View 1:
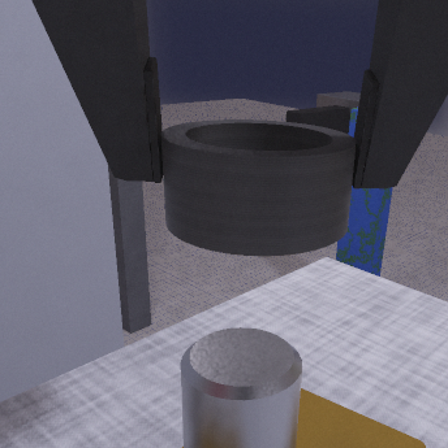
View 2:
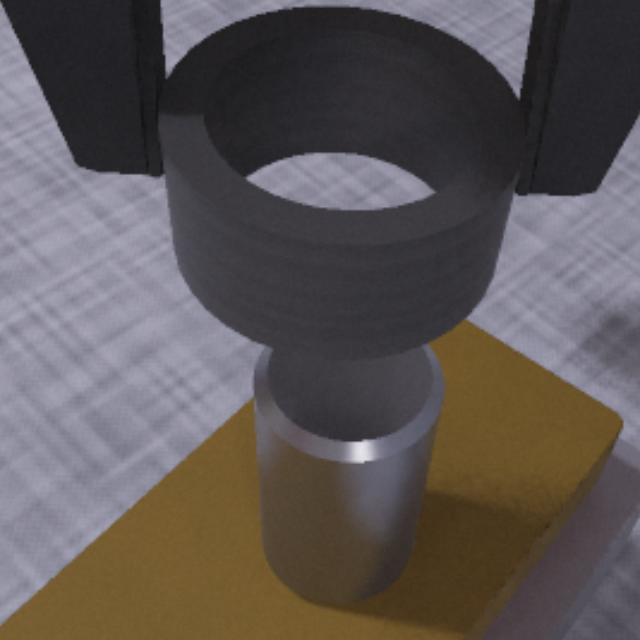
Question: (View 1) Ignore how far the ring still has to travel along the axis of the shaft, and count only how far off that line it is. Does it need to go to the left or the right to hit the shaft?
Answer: left

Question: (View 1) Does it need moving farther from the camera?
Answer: No.
